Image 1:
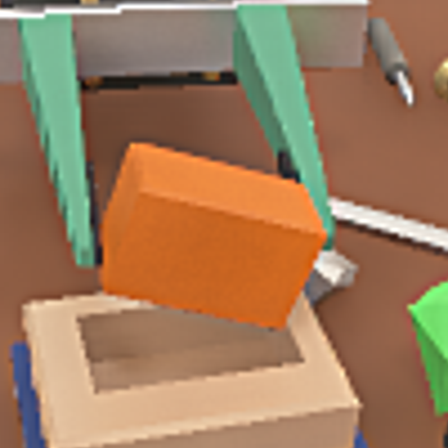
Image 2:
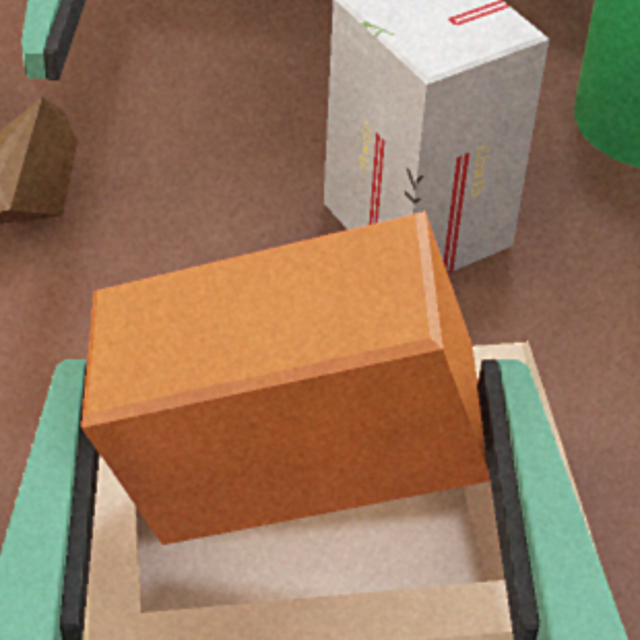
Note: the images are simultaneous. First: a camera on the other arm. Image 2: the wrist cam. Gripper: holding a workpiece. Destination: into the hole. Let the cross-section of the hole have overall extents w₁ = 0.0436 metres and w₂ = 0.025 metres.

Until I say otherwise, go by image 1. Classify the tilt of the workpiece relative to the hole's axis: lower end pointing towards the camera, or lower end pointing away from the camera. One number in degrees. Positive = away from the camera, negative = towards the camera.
-4

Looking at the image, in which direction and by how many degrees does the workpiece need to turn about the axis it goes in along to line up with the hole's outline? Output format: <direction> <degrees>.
counterclockwise 6

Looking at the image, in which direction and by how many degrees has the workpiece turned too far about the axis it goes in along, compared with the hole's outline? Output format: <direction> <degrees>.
clockwise 6

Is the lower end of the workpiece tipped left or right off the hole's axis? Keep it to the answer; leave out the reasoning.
left

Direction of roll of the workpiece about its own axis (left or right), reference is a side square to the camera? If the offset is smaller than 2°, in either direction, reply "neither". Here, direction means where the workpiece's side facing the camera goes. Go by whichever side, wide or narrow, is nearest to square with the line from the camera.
right

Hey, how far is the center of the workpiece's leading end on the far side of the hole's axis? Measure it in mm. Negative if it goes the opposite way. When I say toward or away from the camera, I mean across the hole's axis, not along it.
1.1
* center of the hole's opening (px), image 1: [188, 338]
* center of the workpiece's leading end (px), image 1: [187, 287]
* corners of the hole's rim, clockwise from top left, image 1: [75, 316], [270, 290], [306, 362], [94, 393]
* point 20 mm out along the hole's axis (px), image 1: [189, 260]
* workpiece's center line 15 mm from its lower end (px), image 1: [212, 226]
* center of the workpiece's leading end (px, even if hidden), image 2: [322, 449]
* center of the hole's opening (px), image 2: [316, 507]
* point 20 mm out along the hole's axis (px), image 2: [322, 399]
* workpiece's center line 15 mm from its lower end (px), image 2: [281, 369]
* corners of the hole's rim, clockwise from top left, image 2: [130, 440], [472, 412], [518, 578], [140, 613]
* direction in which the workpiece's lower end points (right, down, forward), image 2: [0.32, 0.65, 0.69]
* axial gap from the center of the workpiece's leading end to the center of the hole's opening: 12.6 mm
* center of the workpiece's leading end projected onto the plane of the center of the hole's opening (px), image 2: [318, 514]
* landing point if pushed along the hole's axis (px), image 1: [186, 335]
